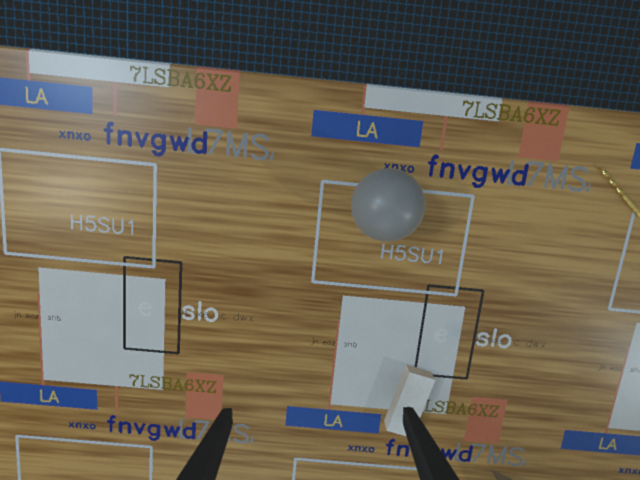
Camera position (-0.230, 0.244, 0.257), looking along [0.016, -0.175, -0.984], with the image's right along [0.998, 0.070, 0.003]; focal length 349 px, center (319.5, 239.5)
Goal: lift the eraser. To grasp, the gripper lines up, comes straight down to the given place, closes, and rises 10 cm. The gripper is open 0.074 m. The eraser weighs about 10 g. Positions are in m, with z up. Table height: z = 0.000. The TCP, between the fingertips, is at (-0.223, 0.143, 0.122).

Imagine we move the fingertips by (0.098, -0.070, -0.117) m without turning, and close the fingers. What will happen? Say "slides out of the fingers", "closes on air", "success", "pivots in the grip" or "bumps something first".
success

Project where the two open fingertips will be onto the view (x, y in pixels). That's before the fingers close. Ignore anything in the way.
(387, 402) and (479, 401)

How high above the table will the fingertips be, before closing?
0.004 m
